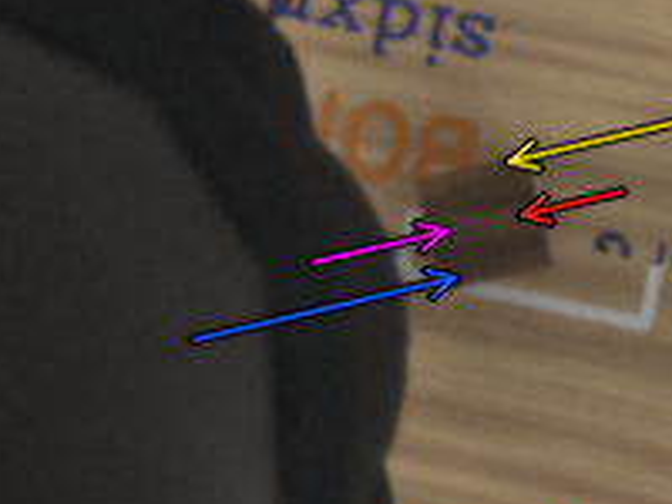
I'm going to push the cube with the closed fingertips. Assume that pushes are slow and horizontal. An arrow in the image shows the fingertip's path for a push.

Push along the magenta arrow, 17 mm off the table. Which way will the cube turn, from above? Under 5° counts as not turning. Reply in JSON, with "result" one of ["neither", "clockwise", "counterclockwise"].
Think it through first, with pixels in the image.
The push goes from [312, 262] to [445, 231].
In the image, it goes mostly right.
The center of mass is at [483, 223].
The push's line passes through the center of mass.
Pushing right, through the center of mass, slides it with almost no turn.
Answer: {"result": "neither"}
